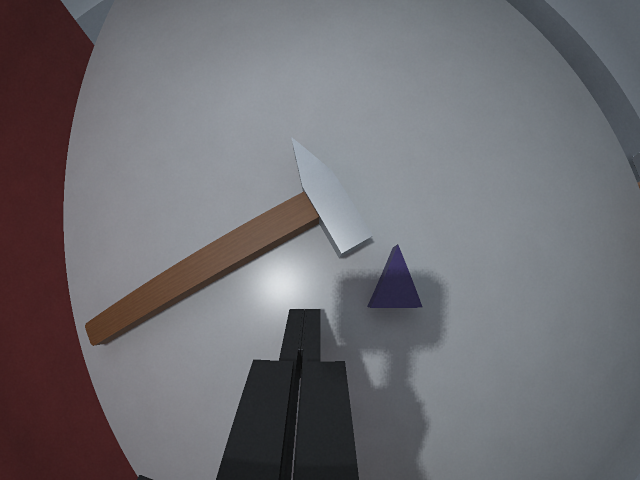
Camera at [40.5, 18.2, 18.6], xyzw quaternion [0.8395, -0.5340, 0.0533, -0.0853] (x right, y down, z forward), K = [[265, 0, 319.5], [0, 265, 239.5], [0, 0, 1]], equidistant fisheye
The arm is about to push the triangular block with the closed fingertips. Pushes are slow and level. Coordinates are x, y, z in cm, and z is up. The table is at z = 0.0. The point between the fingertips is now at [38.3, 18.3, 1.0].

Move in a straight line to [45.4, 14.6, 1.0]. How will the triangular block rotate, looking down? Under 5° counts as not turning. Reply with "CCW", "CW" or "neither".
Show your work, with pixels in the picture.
The push goes from [305, 322] to [397, 249].
In the picture, it goes mostly right.
The center of mass is at [395, 286].
The push's line passes above the center of mass.
Pushing right, above the center of mass, turns it clockwise.
Answer: CW
